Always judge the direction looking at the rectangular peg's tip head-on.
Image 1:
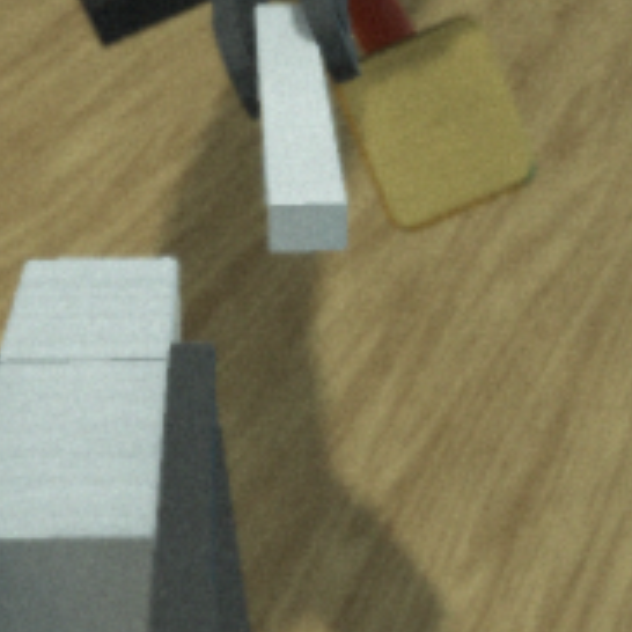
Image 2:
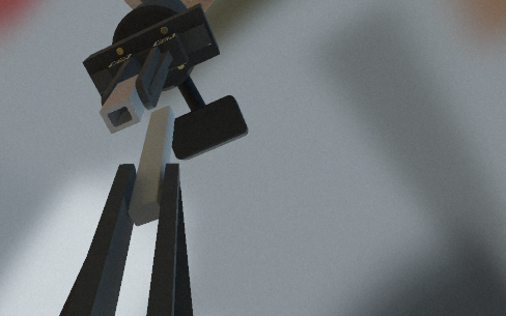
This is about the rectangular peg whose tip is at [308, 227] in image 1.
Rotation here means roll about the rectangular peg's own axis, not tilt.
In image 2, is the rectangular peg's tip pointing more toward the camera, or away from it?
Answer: away
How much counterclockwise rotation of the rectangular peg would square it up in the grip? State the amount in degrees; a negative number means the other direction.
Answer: 22
